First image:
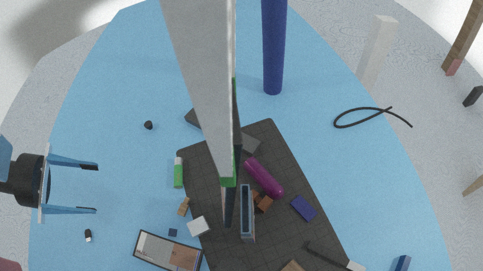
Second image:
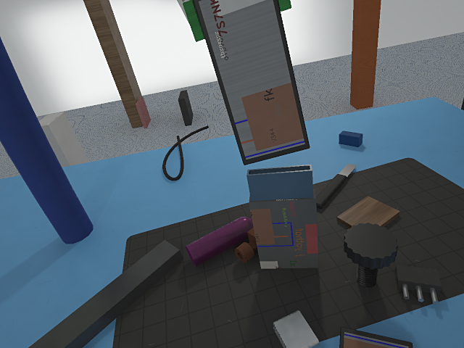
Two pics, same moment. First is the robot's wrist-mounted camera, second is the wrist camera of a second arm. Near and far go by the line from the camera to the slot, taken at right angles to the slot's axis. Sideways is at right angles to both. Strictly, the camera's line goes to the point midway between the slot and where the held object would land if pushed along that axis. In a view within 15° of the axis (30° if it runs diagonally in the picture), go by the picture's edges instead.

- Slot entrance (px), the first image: [245, 208]
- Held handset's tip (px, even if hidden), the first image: [225, 202]
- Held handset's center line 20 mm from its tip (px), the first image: [225, 194]
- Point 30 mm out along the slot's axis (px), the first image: [243, 201]
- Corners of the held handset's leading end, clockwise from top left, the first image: [220, 180], [225, 180], [230, 227], [224, 227]
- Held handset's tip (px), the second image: [276, 156]
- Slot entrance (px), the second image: [278, 170]
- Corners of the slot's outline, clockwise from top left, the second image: [249, 170], [309, 165], [310, 169], [248, 174]
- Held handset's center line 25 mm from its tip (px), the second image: [269, 128]
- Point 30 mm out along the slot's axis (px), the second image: [275, 142]
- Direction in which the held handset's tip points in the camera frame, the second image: [0.29, 0.89, 0.34]
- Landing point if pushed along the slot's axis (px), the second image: [279, 181]
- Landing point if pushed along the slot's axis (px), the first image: [228, 208]
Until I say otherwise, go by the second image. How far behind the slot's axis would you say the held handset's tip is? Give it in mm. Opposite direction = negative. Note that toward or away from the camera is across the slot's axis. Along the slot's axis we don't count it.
-19.9
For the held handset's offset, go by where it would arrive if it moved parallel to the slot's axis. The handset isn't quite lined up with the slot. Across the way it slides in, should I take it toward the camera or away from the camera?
away
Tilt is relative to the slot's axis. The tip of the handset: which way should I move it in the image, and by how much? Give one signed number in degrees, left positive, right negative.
7.7°
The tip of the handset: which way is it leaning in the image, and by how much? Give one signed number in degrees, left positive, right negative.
-7.7°
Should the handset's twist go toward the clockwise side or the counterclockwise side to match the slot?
clockwise
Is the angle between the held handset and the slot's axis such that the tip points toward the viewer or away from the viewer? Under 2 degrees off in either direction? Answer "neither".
Toward
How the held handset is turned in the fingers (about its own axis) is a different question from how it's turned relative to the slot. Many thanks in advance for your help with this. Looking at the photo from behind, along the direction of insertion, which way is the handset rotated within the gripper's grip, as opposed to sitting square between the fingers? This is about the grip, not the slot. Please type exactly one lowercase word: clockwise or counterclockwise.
counterclockwise
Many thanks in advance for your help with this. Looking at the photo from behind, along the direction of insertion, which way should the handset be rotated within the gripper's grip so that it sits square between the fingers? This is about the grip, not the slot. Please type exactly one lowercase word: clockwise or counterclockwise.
clockwise
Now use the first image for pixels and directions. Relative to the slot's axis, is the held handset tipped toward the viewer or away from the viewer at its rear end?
Away
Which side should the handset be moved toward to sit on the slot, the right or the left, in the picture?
right
